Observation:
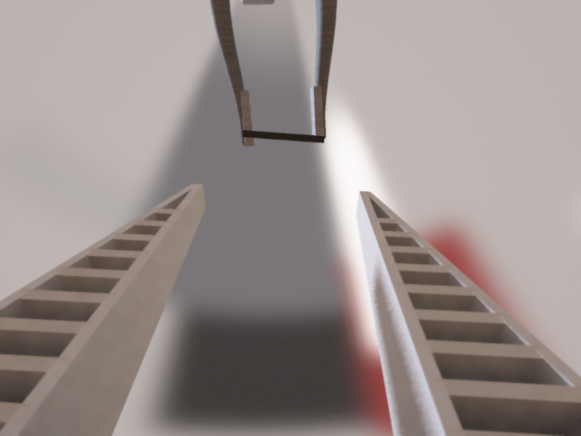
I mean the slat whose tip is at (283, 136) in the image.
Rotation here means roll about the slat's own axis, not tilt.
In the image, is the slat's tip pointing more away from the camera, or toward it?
toward
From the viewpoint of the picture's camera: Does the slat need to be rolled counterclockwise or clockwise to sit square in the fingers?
counterclockwise
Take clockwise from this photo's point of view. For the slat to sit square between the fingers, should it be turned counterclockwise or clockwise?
counterclockwise
